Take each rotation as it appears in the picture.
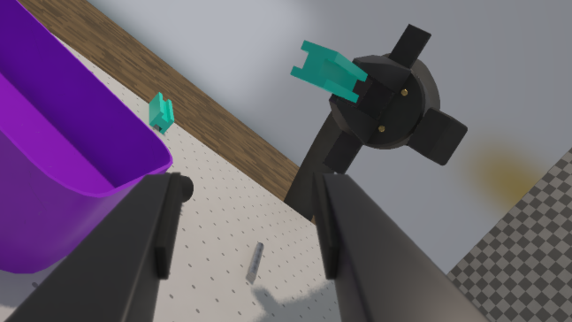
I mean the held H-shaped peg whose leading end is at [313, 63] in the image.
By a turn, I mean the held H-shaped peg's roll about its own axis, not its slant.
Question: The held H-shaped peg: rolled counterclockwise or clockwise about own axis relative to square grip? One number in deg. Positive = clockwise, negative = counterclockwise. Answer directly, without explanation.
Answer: -9
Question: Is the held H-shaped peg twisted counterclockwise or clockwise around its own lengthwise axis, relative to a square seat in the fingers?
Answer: counterclockwise
